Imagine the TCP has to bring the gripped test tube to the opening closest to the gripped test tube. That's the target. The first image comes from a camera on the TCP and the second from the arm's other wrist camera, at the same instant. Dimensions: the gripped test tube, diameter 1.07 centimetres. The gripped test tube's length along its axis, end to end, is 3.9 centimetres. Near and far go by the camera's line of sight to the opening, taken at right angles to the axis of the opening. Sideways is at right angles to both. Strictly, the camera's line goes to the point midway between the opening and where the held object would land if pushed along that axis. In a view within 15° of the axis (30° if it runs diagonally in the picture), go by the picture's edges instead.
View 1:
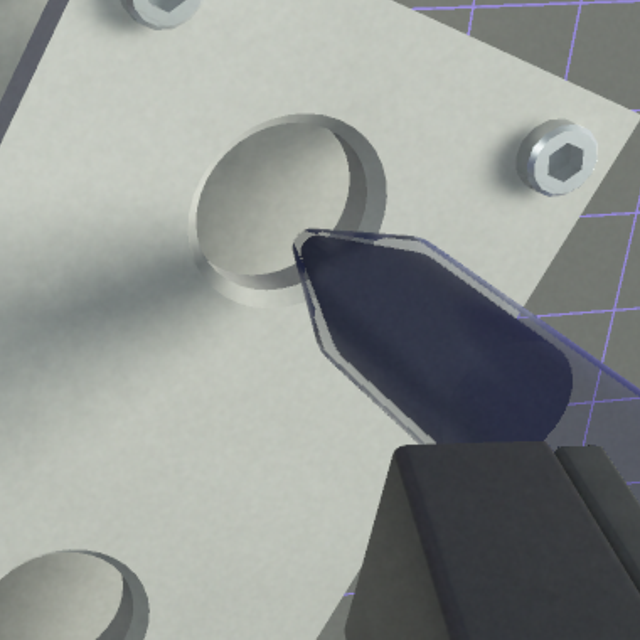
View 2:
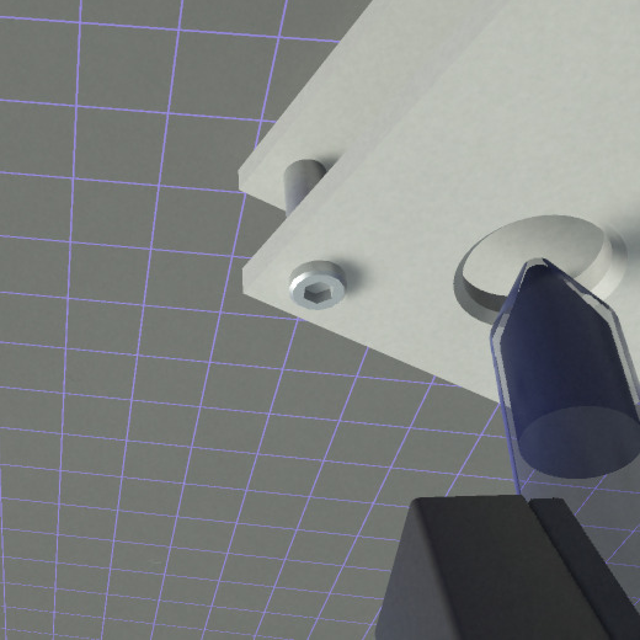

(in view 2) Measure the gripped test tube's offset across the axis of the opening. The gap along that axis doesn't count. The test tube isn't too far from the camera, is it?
No, it isn't.
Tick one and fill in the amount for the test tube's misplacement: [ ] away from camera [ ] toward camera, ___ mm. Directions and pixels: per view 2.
Toward camera, 2 mm
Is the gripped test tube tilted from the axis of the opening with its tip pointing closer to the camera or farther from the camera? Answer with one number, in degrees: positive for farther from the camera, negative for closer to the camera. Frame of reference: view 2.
+5
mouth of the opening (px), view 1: (288, 213)
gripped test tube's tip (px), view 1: (308, 244)
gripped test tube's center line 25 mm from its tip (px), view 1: (537, 430)
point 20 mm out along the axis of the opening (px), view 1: (431, 336)
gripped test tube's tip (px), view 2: (536, 268)
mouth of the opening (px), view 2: (538, 274)
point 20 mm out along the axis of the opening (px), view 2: (594, 435)
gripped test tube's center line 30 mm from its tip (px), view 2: (599, 520)
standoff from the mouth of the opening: 1 mm
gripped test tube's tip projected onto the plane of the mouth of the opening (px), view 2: (533, 258)
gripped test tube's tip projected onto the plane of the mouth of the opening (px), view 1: (300, 237)
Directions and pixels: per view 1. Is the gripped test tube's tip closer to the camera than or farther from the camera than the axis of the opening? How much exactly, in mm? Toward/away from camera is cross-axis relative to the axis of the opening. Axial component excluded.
farther, 2 mm
